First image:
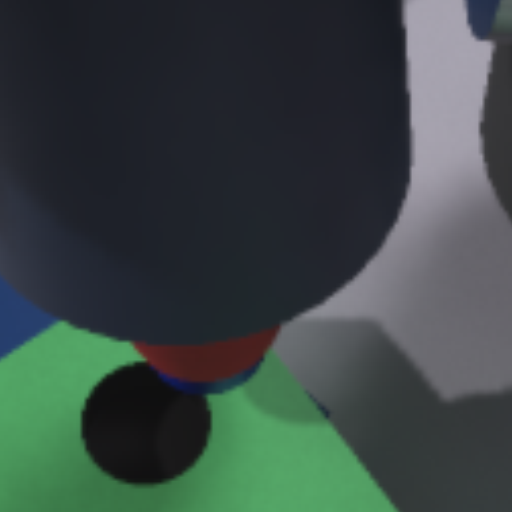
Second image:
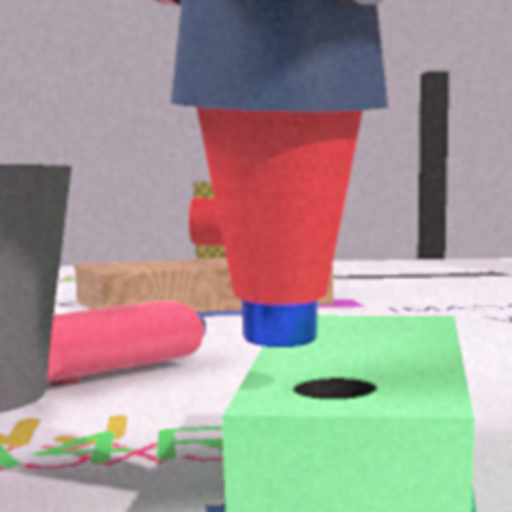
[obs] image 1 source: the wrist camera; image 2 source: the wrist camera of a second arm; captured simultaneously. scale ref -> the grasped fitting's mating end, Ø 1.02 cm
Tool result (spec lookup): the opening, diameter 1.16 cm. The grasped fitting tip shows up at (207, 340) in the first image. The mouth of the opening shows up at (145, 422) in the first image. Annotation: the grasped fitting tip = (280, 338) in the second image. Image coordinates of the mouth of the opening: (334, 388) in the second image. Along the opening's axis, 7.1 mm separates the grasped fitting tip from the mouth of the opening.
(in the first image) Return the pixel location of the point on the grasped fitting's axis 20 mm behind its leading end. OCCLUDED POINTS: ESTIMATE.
(192, 220)

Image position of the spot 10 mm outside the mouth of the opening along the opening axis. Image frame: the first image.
(139, 382)

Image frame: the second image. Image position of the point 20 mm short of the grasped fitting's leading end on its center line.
(280, 183)

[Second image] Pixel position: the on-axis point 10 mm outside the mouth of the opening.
(334, 315)

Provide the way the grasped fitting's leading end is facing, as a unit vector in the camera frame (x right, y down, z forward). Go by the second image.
[-0.02, 0.93, 0.37]

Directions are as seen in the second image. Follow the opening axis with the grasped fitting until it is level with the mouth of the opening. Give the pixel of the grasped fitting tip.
(281, 389)

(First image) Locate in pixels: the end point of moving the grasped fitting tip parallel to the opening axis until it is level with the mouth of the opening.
(206, 371)

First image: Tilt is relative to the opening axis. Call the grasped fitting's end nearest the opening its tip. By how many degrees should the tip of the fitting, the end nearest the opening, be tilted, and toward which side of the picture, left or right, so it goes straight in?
3.0° to the left

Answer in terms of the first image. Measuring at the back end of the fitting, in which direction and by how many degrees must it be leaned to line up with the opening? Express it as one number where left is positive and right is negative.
-3.0°

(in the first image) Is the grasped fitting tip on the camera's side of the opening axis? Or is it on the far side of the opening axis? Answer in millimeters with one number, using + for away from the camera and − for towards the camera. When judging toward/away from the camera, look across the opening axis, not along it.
+4

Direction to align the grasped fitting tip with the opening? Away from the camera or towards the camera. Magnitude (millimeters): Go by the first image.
4 mm towards

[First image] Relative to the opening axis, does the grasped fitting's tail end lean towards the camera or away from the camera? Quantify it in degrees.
1.0 degrees away

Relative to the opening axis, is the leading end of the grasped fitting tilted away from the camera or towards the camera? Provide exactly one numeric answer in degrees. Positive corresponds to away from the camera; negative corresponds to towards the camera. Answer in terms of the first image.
-1.0
